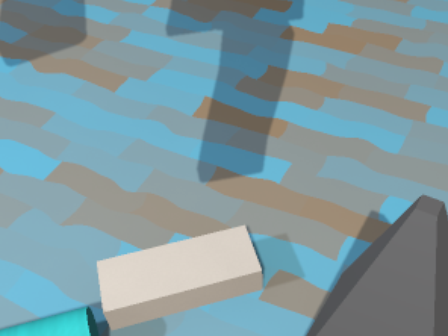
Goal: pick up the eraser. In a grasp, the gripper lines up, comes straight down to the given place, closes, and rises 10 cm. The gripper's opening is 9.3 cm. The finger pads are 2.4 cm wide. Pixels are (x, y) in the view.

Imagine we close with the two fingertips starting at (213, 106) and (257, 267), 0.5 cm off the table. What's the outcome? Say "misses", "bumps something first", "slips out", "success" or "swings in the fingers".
bumps something first
